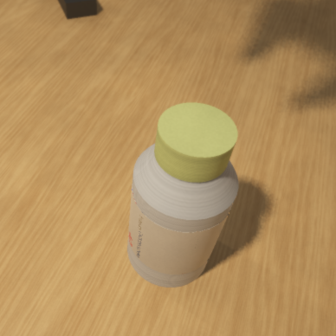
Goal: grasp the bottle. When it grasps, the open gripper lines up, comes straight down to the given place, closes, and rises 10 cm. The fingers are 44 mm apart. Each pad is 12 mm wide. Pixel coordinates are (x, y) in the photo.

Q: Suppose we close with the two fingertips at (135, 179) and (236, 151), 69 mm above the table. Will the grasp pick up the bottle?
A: Yes
